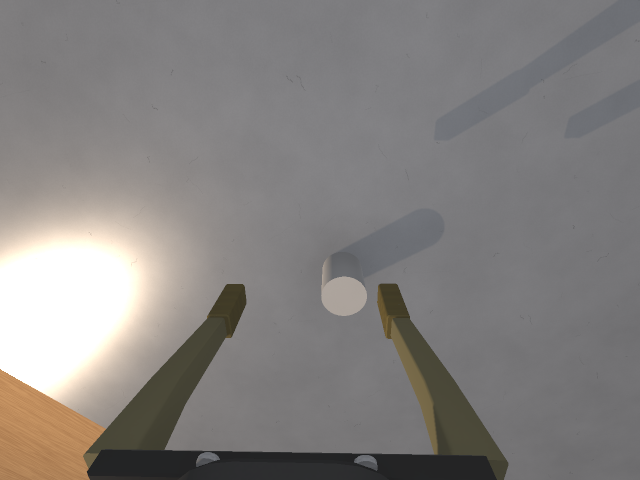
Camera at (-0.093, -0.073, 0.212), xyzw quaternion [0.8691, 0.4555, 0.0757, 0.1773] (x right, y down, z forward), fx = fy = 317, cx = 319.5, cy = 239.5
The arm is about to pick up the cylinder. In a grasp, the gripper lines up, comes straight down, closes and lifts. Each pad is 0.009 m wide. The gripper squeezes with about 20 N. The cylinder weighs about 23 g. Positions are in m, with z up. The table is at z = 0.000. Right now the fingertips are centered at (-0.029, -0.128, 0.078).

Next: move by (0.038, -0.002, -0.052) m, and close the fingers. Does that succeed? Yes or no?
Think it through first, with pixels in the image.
Open fingertips: (297, 294) and (393, 294)
Their height above the table: 0.026 m
Way in: clear.
The fingers overlap it by 0.012 m from their tips.
Width at the pads: 0.028 m
Once gripped, the pads press on it about 5° from head-on.
Weight: about 23 g
Center of mass: (342, 282), 0.006 m horizontally from the middle of where it's gripped
The pads can hold that.
Answer: Yes
